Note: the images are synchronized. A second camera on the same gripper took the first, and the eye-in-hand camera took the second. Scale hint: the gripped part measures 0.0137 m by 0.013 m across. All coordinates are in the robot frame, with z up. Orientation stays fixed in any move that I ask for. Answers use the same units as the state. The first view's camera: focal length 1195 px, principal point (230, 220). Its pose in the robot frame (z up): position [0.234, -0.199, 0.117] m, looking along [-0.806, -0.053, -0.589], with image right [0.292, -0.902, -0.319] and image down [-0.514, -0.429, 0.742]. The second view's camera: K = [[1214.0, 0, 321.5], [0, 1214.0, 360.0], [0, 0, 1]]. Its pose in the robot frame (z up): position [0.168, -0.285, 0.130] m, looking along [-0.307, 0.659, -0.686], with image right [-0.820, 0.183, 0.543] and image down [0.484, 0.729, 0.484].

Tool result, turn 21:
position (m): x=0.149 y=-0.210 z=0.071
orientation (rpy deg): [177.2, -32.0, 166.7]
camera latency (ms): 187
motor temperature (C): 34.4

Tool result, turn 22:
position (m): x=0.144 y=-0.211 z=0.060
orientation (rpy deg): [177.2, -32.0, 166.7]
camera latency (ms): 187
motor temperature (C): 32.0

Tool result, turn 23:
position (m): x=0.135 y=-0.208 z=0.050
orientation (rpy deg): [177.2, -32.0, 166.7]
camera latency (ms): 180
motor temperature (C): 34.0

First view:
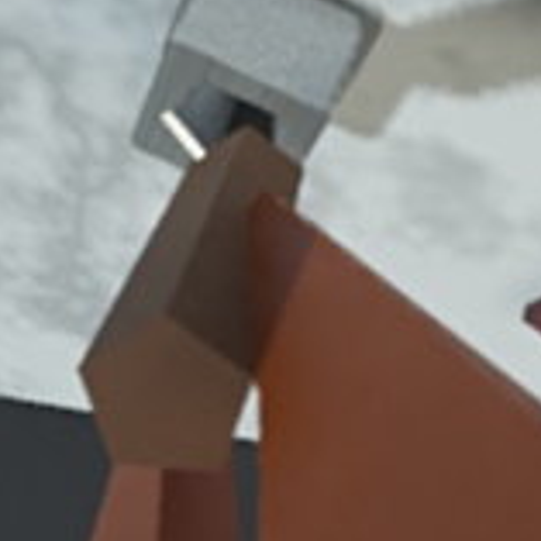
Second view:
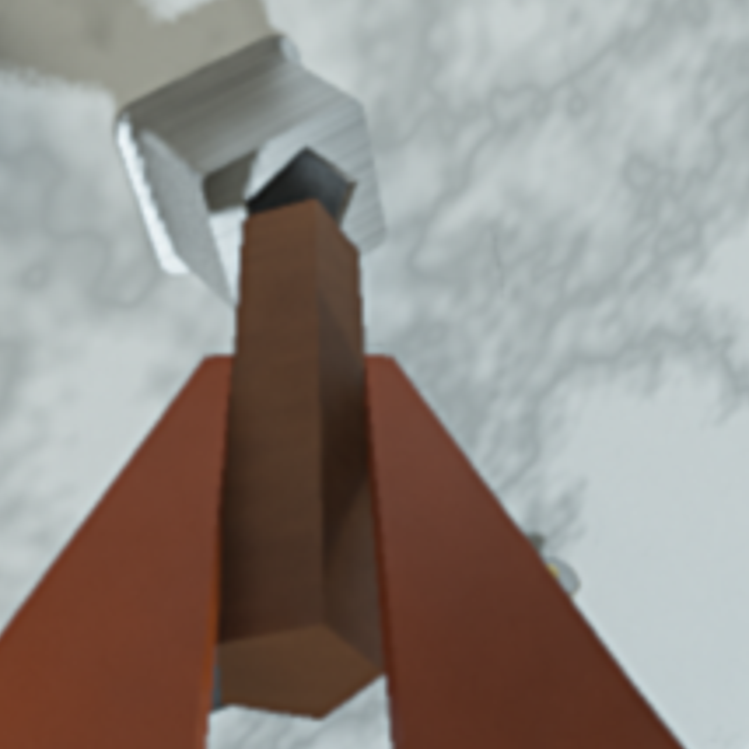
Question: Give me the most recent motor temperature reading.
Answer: 34.0 C
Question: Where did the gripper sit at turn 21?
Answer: x=0.149 y=-0.210 z=0.071
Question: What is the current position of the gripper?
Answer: x=0.135 y=-0.208 z=0.050
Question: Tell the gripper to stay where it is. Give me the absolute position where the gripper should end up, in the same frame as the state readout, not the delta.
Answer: x=0.135 y=-0.208 z=0.050
